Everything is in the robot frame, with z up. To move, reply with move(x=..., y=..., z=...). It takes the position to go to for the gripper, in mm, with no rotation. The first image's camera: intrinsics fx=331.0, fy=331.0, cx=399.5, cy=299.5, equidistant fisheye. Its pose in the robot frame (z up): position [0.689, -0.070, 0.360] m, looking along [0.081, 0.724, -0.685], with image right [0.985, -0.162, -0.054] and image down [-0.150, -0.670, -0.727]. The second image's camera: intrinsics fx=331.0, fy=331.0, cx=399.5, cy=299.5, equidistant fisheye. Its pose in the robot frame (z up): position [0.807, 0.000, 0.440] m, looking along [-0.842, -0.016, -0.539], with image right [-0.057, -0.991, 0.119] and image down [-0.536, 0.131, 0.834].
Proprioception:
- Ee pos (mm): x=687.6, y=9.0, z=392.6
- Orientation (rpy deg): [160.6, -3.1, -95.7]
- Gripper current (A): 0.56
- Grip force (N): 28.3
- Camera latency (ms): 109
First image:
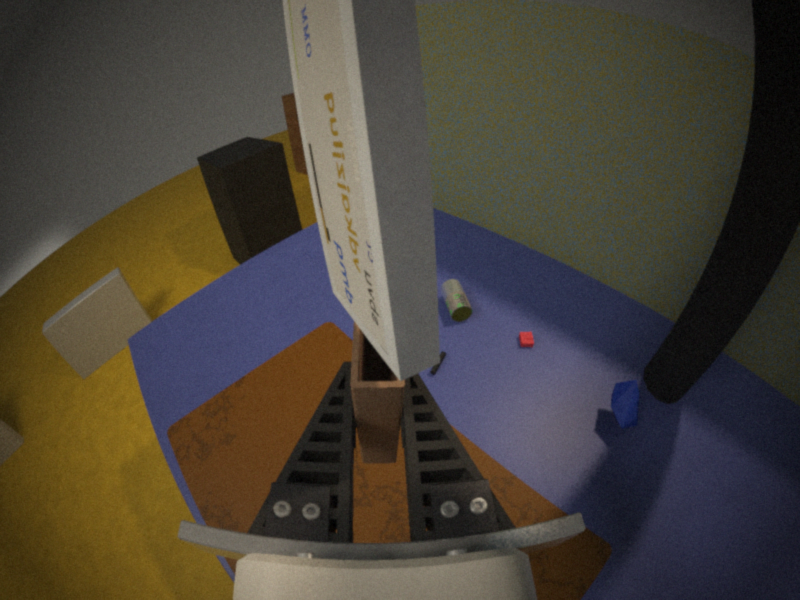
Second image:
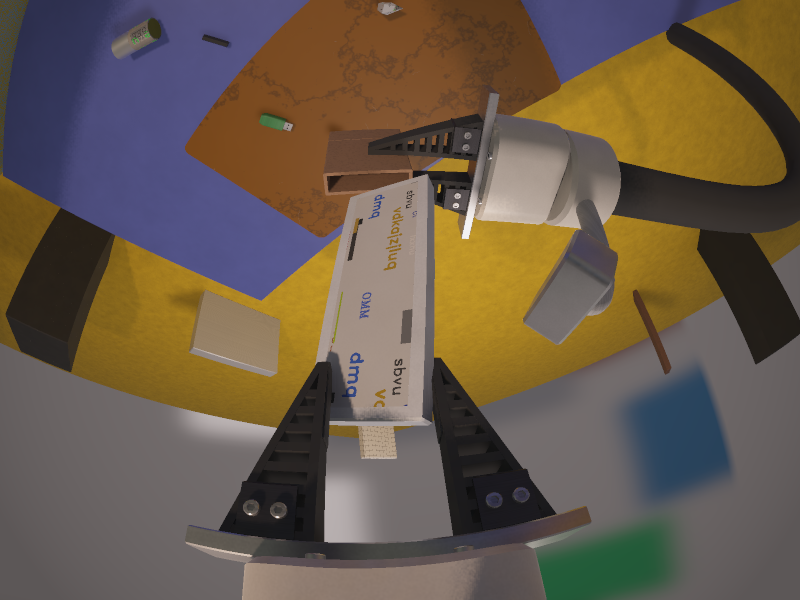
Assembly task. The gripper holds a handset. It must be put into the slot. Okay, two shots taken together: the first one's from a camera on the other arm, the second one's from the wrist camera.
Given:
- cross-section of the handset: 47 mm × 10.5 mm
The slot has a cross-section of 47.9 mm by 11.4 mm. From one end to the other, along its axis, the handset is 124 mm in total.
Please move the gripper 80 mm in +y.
move(x=687.6, y=89.0, z=392.6)
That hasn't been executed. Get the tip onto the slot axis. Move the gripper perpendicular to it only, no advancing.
move(x=688.8, y=21.4, z=392.5)
